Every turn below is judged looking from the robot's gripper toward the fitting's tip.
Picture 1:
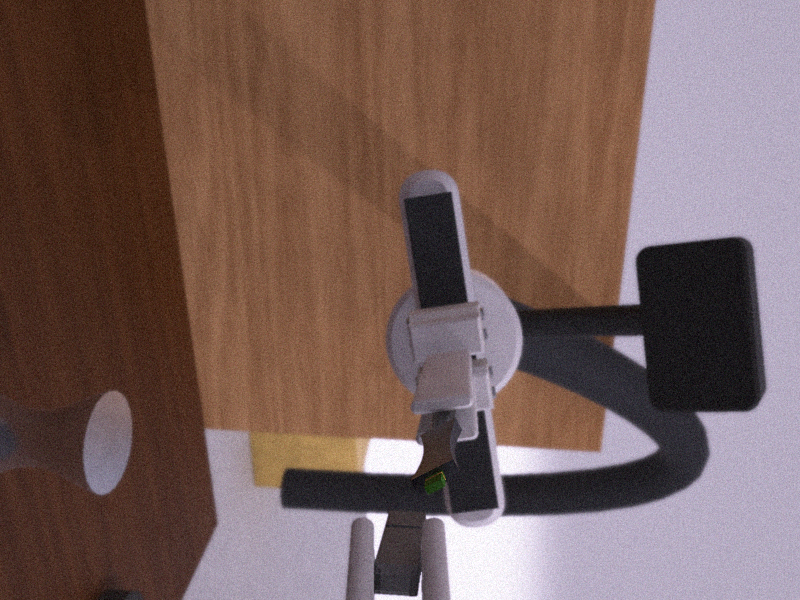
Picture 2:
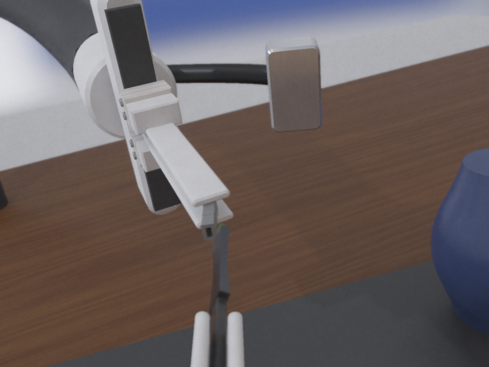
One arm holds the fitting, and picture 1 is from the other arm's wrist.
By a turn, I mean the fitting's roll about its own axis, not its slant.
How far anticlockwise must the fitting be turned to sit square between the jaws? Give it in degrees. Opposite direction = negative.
19
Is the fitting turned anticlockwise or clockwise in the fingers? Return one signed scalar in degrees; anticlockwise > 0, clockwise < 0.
-19
